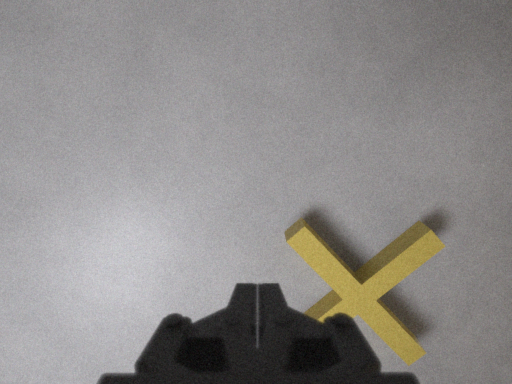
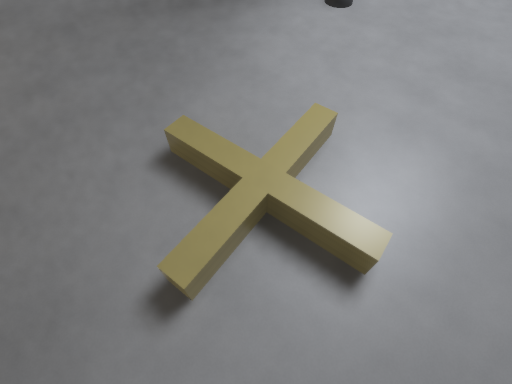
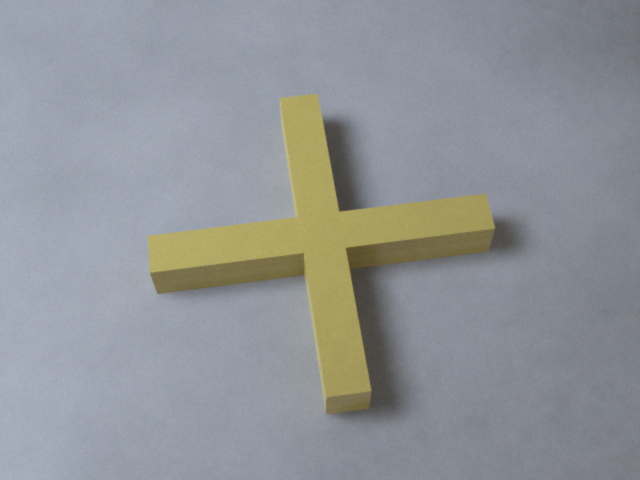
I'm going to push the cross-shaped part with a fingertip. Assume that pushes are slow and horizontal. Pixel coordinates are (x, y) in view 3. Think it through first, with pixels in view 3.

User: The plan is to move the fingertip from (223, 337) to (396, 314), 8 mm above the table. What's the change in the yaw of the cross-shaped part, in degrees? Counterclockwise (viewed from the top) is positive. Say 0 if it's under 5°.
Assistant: Center of mass: (321, 243)
Looking along the push, its line passes 39 mm right of the center of mass.
Pushing on the right turns it counterclockwise.
Answer: 36
